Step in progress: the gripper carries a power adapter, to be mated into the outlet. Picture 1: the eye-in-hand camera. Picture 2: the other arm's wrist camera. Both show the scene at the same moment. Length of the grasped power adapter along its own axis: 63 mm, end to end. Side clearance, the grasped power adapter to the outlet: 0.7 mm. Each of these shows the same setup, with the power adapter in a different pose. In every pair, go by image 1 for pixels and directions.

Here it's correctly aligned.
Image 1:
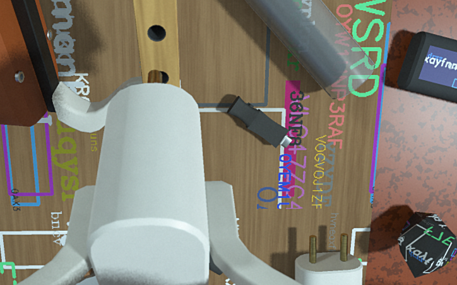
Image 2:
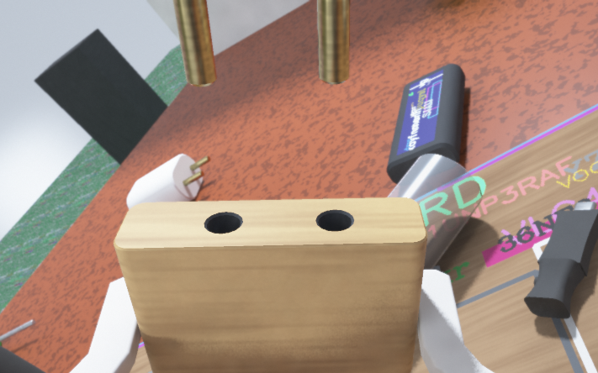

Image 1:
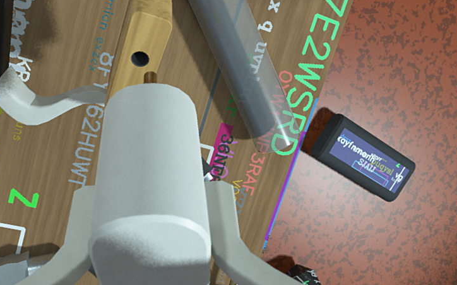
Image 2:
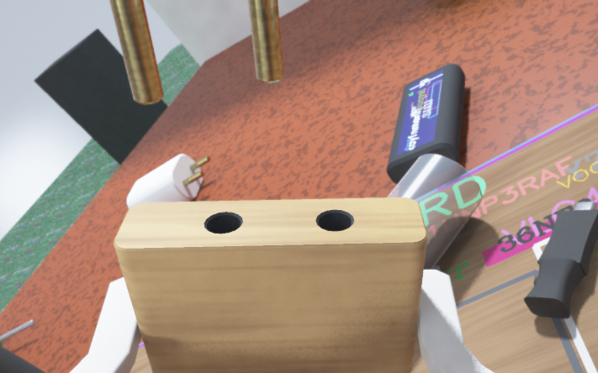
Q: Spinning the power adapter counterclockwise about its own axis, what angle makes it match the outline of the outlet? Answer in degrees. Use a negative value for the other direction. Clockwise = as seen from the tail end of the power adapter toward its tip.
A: -21
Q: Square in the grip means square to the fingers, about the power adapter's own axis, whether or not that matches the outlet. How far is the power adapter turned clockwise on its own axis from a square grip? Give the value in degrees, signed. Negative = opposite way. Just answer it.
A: 0
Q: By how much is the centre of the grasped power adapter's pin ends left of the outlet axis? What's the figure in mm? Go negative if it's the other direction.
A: -7
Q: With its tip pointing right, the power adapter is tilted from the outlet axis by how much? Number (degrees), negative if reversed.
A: -1
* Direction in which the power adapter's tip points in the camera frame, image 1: [-0.07, -0.71, 0.70]
